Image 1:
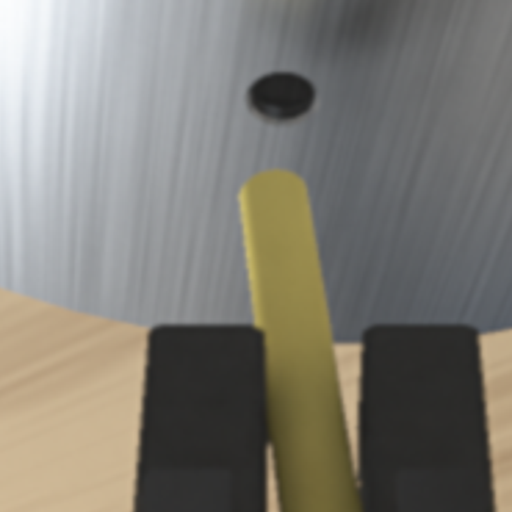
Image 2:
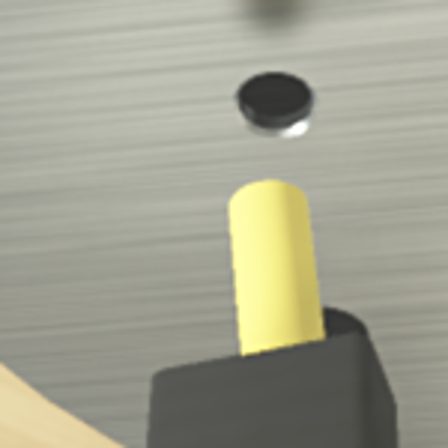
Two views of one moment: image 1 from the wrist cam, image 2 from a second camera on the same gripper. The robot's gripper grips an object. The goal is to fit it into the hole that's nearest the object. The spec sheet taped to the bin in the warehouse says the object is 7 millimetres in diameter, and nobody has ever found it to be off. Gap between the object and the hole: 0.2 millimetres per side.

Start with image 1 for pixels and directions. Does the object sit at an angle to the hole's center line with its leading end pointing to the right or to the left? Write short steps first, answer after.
Leading end at [273, 194]
30 mm back along its center line: [307, 423]
If it were straight, that would be at [268, 436]
The difference has a component of 38.1 px to the right
At about 11.15 px/mm, that's 38.1 / 11.15 = 3.4 mm
Its rear end leans asin(3.4 / 30) = 7° that way, so its leading end points to the left
Answer: Left
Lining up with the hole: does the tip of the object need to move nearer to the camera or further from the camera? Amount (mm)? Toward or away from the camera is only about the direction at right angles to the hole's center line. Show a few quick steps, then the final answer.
Image 1: leading end at [273, 194], hole at [282, 99]
Image 2: leading end at [268, 206], hole at [275, 105]
Let g be the gap along the axis, d the offset away from image 1's camera, and s the offset to the right in image 1
s ≈ -0.8 mm
In image 1 it looks 9.9 mm out along the axis: 0.67 g + 0.74 d = 9.9
In image 2 it looks -0.5 mm across the axis (right is positive): -0.96 d + 0.28 s = -0.5
Solving: g = 14.5 mm, d = 0.3 mm
Answer: Nearer, 0.3 mm
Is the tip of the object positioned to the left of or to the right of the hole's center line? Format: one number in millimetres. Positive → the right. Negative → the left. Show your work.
Leading end at [273, 194], hole at [282, 99]
Gap along the axis ≈ 14.5 mm
Pushed straight in, it lands at [275, 100]
Its miss has a component of 7.3 px to the left
Scale that way ≈ 8.97 px/mm
Offset = 7.3 / 8.97 = 0.8 mm
Answer: -0.8
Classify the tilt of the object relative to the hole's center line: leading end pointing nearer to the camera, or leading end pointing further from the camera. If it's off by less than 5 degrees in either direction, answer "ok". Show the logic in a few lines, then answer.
If it were straight, the object would be seen about 46° from end-on
It's seen about 43° from end-on
Its rear end leans 46 - 43 = 3° nearer to the camera, so its leading end points further from the camera
Answer: ok
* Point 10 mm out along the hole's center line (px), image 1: [281, 162]
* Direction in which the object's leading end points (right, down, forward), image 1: [-0.12, -0.74, 0.66]
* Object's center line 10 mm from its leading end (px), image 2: [278, 295]
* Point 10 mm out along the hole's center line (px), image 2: [274, 177]
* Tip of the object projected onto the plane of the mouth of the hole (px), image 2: [270, 99]
